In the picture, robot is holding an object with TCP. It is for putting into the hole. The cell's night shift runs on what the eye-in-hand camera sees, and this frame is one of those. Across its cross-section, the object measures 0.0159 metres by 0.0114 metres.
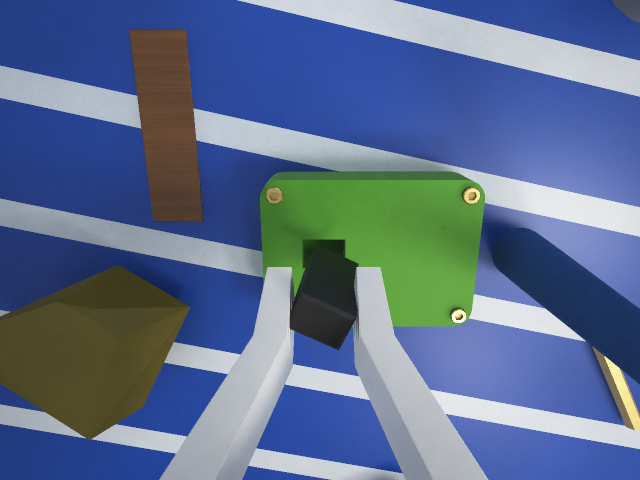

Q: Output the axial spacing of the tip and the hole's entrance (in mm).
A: 13.2

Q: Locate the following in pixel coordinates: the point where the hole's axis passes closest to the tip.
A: (323, 267)

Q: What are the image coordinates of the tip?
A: (331, 266)

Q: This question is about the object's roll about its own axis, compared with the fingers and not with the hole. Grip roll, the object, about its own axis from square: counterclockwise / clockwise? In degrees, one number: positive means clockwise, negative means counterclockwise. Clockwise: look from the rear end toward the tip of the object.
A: 24

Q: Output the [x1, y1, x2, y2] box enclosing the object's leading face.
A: [307, 247, 354, 286]

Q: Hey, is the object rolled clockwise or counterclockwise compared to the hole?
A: Clockwise

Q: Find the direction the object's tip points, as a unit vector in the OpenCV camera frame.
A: [0.09, -0.31, 0.95]

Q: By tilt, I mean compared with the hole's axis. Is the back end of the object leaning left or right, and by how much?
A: Left, 5°

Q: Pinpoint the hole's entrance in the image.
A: (323, 254)

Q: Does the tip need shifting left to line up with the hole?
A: Yes

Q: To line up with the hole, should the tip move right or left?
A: Left

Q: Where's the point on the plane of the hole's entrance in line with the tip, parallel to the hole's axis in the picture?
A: (330, 254)
